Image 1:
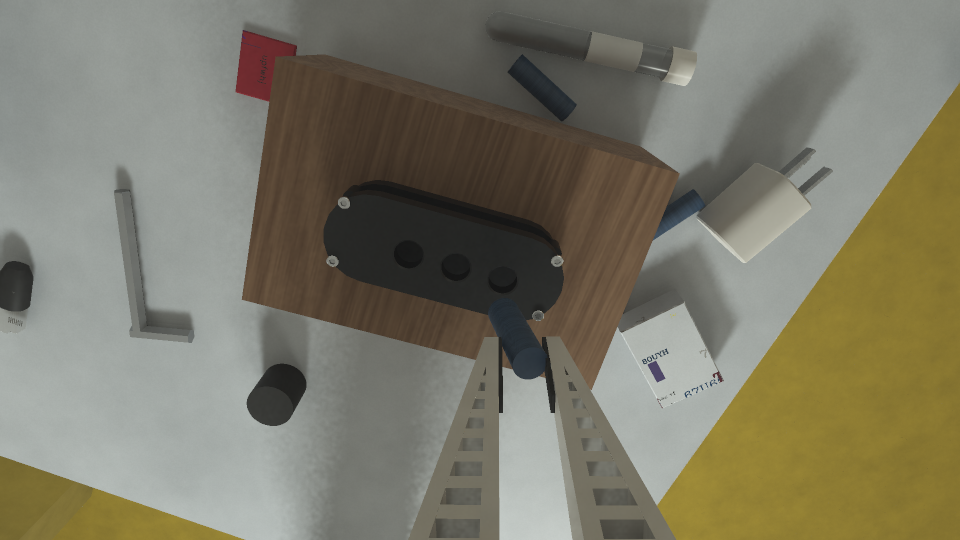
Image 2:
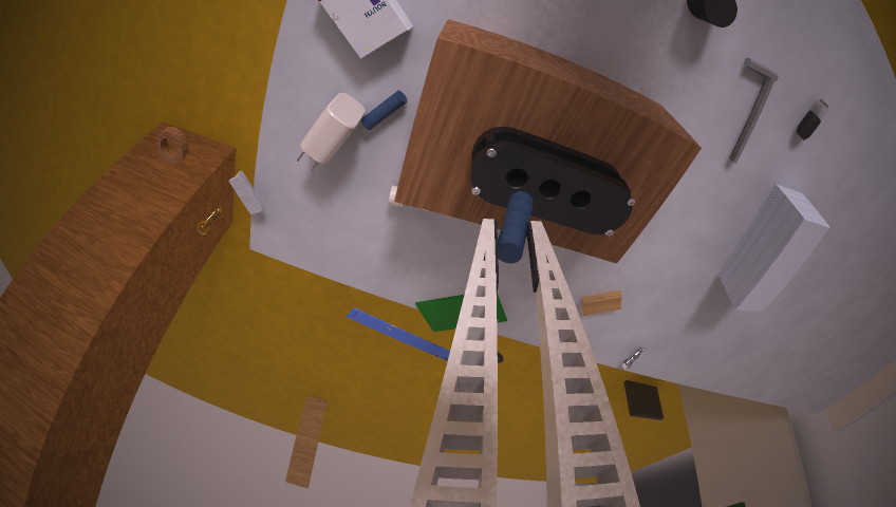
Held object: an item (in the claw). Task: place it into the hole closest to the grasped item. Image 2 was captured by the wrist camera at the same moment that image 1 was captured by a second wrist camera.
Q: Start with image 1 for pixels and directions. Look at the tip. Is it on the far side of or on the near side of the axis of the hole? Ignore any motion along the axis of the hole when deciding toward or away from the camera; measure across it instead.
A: far side

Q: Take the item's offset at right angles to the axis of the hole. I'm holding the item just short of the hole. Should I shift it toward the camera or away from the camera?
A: I should shift it toward the camera.

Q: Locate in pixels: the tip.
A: x=503, y=312

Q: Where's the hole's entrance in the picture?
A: x=502, y=280

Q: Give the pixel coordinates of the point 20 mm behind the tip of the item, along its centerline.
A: x=518, y=340

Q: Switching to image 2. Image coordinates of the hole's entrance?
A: x=517, y=178

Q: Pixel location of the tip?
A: x=521, y=201

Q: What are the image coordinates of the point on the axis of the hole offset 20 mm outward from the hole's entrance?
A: x=520, y=203

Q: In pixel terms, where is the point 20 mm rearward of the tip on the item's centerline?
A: x=514, y=229

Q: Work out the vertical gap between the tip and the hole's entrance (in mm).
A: 22.0

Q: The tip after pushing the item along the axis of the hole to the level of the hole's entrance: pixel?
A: x=517, y=174

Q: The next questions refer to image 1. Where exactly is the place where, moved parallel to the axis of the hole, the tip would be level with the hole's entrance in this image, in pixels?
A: x=502, y=286
